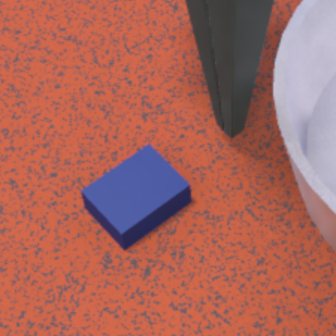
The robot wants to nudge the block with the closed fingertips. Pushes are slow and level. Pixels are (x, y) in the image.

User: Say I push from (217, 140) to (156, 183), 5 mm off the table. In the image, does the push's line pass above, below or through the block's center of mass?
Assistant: Through it

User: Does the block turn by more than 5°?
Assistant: No.
